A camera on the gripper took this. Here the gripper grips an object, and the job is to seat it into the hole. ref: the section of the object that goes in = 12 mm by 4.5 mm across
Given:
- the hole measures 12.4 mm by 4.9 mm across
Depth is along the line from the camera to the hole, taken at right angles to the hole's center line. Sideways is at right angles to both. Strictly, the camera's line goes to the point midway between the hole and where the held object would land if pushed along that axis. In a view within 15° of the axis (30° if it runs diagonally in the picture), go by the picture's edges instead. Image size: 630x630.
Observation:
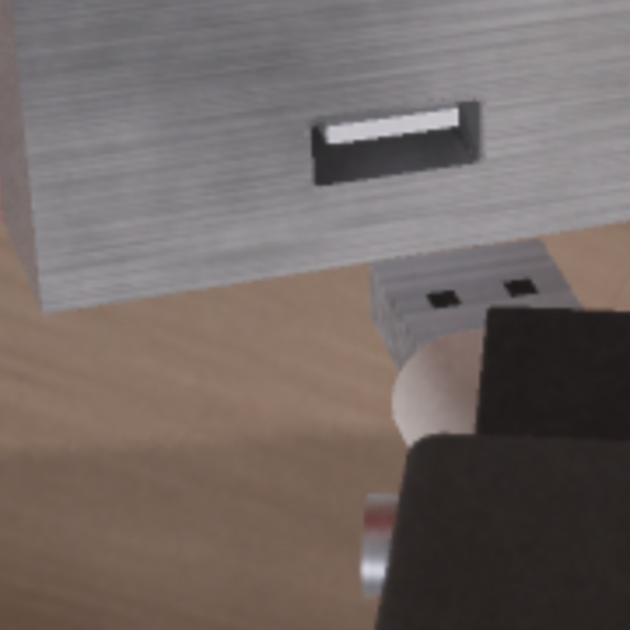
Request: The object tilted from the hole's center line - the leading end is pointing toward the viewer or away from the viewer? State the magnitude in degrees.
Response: 2.1° toward

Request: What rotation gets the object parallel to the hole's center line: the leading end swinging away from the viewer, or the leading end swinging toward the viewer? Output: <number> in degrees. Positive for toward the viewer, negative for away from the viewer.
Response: -2.1

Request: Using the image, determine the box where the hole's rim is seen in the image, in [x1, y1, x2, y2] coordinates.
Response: [311, 99, 481, 187]

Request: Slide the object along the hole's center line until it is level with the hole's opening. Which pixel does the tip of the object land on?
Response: [392, 184]

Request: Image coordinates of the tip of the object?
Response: [454, 276]

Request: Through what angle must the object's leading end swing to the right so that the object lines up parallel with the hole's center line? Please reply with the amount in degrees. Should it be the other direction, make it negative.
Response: -2.6

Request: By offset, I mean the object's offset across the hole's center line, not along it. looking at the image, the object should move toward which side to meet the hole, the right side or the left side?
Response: the right side

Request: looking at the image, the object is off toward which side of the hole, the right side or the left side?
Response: the left side

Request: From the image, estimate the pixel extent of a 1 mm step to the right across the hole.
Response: 14.3

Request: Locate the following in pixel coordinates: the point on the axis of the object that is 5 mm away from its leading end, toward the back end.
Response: [477, 316]

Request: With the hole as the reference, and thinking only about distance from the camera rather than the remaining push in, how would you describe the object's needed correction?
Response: Closer to the camera

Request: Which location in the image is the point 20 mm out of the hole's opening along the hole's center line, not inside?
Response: [493, 281]

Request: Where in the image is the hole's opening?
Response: [397, 143]

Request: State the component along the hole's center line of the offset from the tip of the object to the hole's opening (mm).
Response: 13.4

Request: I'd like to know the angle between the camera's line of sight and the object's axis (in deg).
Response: 37.6

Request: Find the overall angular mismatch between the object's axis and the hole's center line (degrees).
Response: 3.3
